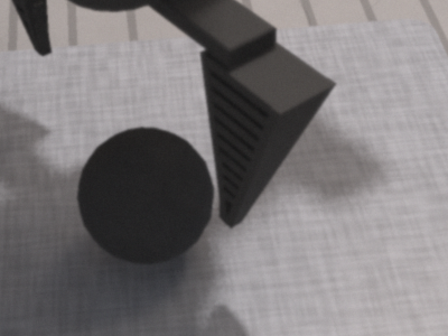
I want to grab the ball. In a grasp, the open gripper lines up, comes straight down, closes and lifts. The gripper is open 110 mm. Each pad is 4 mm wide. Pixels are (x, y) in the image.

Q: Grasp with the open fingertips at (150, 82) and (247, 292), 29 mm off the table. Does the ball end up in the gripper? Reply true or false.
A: false
